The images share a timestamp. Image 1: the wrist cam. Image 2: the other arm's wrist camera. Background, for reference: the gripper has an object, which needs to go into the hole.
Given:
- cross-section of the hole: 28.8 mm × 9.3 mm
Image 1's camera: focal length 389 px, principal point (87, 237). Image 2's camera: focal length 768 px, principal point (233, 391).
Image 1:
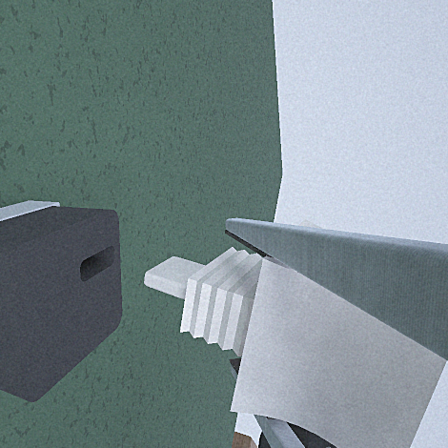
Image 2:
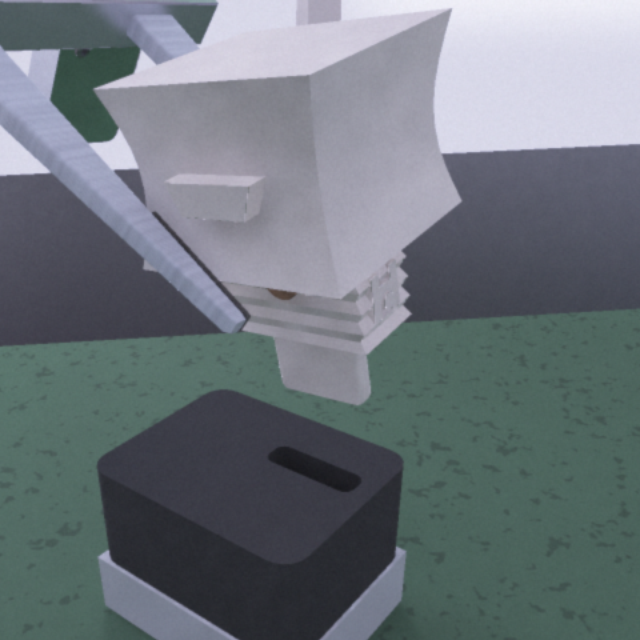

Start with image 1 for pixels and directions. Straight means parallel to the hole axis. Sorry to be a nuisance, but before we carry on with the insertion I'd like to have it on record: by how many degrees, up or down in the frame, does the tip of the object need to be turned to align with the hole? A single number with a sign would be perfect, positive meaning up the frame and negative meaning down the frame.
-9°

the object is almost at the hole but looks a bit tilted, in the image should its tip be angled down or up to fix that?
its tip should be angled down.

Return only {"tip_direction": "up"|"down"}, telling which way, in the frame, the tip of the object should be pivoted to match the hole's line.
{"tip_direction": "down"}

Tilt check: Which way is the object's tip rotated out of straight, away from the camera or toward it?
The tip is rotated 3° away from the camera.

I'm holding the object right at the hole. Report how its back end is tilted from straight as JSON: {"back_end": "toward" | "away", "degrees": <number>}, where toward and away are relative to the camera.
{"back_end": "toward", "degrees": 3}

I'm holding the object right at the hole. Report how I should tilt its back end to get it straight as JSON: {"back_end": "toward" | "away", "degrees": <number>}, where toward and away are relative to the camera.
{"back_end": "away", "degrees": 3}

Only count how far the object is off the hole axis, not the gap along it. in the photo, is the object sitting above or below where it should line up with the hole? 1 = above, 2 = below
1

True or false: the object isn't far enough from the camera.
False

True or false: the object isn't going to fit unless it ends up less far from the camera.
True
